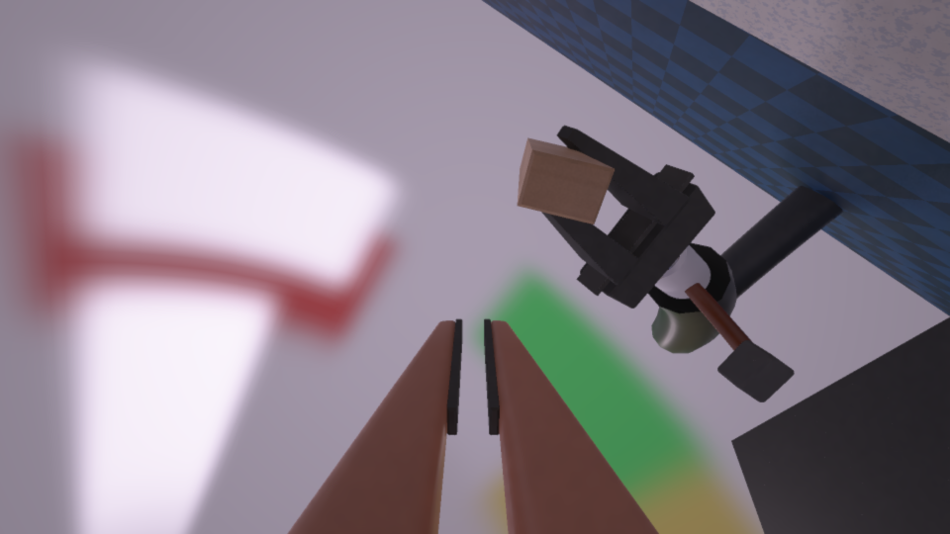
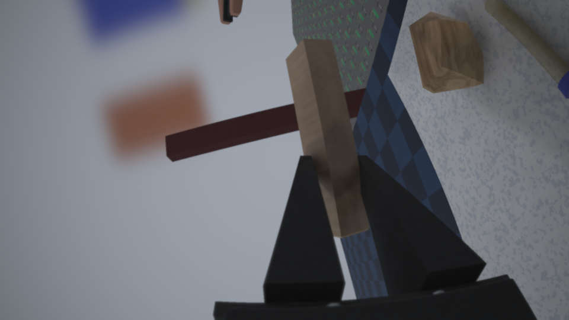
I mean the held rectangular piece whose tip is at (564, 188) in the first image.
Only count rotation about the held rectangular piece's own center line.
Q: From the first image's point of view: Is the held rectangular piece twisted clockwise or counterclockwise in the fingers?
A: Counterclockwise
